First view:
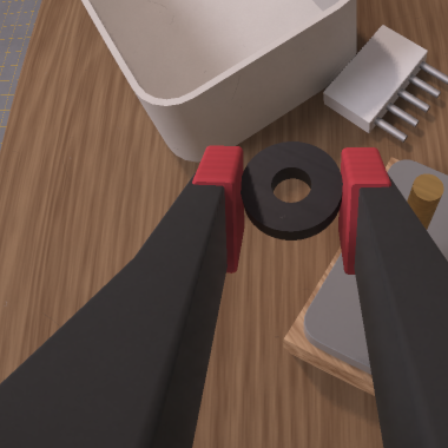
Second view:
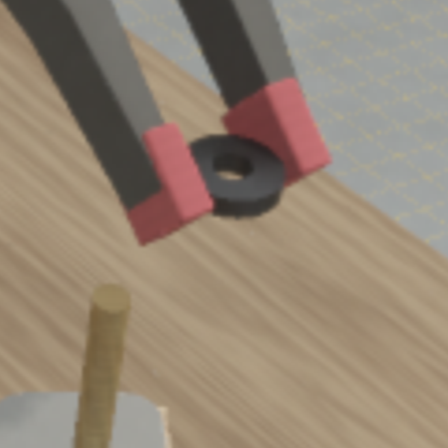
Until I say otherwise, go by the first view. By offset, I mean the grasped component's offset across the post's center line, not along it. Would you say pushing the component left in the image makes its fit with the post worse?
Yes
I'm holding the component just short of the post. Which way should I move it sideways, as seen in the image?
Right.
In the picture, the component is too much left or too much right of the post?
Too much left
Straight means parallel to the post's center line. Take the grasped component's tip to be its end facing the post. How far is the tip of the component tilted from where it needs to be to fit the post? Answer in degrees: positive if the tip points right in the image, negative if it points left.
+2°
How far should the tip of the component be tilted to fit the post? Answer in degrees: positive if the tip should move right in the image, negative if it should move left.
-2°
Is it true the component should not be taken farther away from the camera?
No
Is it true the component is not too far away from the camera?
Yes
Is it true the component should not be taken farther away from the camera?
No
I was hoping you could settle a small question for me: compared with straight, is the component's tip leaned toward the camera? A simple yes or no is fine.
No
